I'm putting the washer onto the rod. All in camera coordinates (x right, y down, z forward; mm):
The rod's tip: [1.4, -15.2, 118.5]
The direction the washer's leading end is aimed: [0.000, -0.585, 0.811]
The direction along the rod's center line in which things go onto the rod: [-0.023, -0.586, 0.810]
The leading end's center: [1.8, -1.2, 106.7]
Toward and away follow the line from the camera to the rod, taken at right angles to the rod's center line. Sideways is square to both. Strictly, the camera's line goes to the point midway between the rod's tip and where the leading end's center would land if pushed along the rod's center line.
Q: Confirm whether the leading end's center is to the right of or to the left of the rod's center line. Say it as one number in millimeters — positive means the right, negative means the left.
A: 0
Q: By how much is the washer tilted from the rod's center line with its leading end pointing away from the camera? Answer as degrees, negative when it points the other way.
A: 0.2
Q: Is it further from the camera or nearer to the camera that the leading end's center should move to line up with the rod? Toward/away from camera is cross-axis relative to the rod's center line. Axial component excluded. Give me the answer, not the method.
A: nearer
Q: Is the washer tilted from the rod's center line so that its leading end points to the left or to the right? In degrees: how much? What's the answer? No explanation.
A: right, 1.3°
